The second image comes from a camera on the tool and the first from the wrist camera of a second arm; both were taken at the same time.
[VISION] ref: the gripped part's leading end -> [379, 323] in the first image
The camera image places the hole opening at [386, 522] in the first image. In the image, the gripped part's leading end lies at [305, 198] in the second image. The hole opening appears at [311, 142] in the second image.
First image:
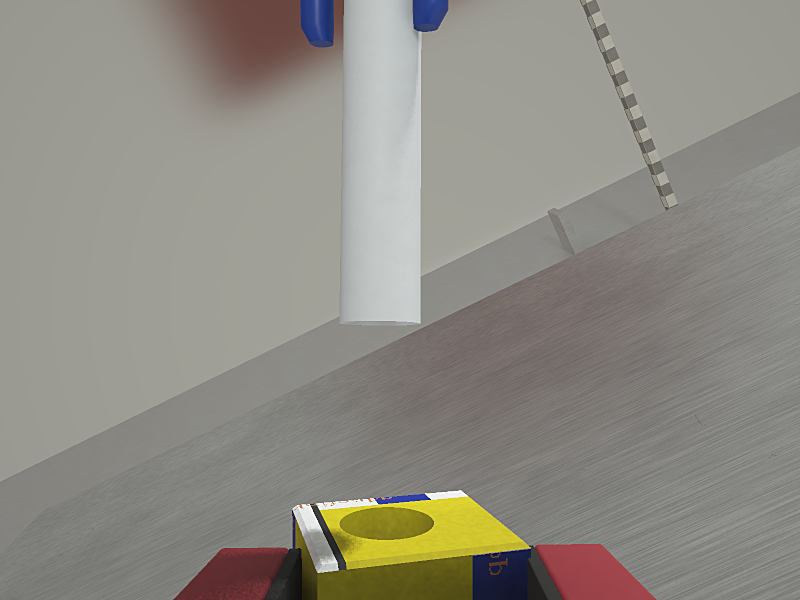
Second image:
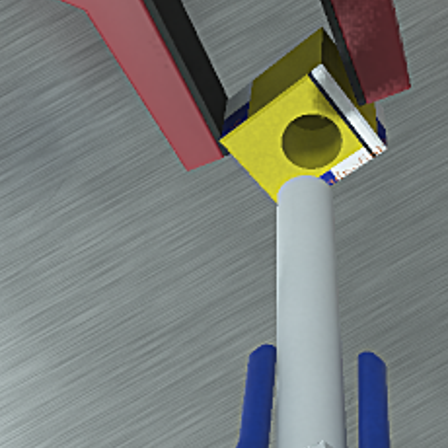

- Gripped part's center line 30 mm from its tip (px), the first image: [382, 73]
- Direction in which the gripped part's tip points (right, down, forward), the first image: [-0.01, 1.00, -0.09]
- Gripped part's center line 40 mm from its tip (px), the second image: [309, 388]
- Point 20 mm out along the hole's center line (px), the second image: [310, 202]
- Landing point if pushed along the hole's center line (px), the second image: [307, 123]
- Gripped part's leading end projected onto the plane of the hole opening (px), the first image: [380, 534]

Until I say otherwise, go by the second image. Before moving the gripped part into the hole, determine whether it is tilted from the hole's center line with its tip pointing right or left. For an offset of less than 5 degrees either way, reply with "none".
none

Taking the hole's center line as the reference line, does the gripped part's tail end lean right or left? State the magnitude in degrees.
Right, 2 degrees

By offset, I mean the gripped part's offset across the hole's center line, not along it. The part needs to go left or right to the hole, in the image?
Right

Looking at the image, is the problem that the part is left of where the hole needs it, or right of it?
It's left of it.

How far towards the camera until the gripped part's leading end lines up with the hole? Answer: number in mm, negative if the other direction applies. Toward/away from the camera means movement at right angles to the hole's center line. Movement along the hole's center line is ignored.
-3.9

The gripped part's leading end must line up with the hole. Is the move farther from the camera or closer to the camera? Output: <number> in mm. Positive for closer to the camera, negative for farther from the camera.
-3.9

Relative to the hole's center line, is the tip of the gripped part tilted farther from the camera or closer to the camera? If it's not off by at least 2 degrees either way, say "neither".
Closer

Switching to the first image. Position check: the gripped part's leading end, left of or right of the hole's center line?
Left

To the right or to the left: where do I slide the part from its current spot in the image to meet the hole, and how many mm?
To the right, 0.8 mm

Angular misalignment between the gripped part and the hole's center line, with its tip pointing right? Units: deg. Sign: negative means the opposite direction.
-1
